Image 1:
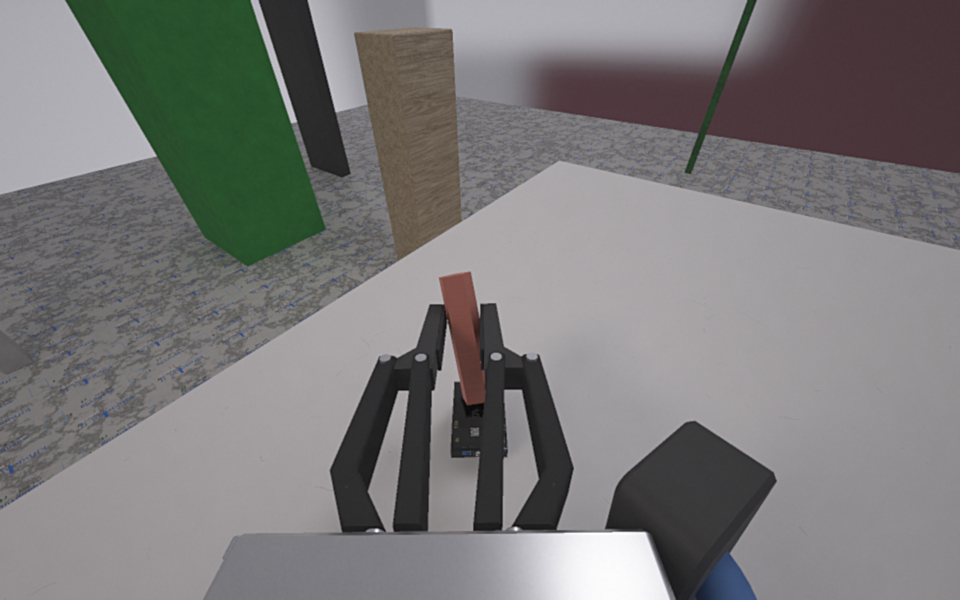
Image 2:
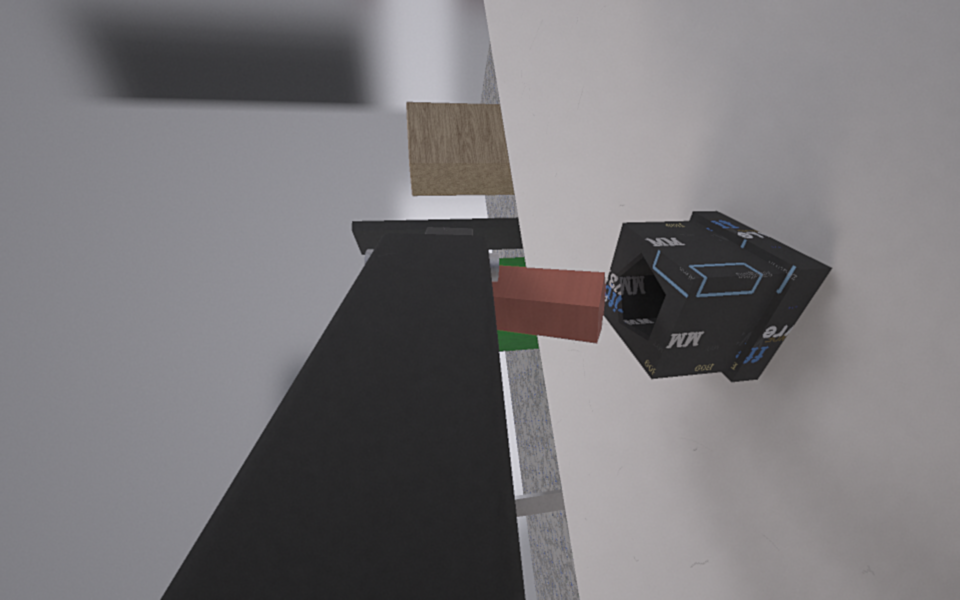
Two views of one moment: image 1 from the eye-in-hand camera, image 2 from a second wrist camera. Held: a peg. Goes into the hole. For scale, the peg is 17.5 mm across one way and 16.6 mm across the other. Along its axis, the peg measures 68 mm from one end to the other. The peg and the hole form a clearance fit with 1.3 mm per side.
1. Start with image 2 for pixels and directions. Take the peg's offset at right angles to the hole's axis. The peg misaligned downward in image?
Yes
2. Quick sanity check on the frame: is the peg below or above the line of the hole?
Below
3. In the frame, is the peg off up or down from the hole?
down
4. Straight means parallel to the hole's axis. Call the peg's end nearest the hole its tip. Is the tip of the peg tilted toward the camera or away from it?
toward
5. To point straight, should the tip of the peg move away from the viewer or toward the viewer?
away
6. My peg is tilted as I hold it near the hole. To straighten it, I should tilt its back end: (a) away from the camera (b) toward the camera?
b
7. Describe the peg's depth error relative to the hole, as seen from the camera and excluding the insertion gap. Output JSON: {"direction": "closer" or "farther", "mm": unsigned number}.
{"direction": "closer", "mm": 3.2}
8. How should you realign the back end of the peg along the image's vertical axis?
Tilt it down
